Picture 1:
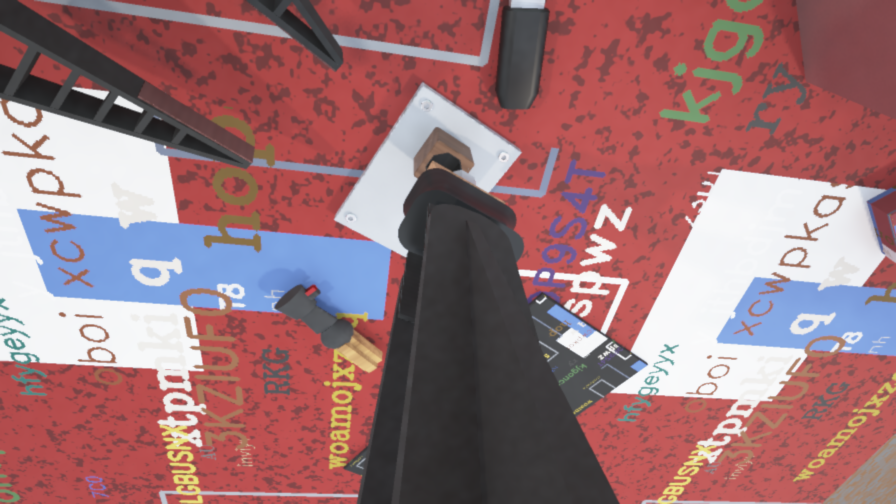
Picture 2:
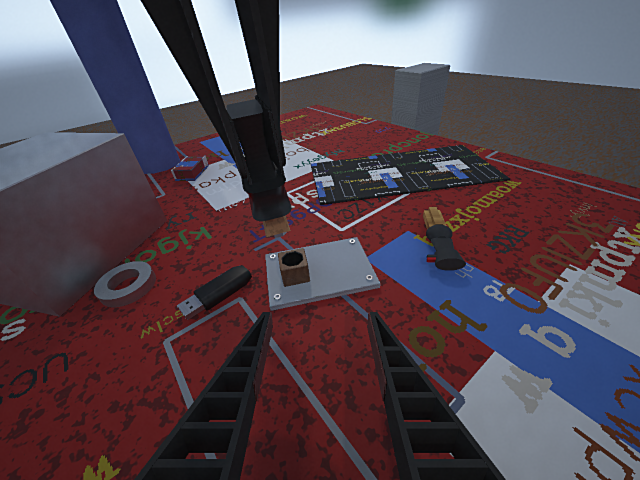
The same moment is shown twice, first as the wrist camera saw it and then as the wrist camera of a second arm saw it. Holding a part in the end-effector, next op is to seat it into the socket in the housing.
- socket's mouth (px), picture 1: x=444, y=170
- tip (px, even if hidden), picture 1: x=458, y=187
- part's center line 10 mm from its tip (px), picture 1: x=459, y=198
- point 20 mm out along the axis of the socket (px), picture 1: x=447, y=193
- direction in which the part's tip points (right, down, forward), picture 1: [0.00, -0.48, 0.88]
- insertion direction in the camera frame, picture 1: [-0.07, -0.56, 0.82]
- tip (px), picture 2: x=277, y=230
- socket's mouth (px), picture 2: x=292, y=258
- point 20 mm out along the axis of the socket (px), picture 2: x=287, y=234
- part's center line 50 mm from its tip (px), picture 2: x=256, y=154
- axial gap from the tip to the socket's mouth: 0.0236 m
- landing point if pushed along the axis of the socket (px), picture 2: x=283, y=259
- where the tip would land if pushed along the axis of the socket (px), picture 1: x=453, y=159
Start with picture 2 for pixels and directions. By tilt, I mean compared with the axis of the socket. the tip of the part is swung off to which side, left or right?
right
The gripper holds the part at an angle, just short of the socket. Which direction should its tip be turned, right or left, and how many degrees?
Left, 2 degrees
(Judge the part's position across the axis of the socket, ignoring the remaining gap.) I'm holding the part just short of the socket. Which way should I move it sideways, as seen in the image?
Right.
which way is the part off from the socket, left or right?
left
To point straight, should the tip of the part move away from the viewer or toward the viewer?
toward
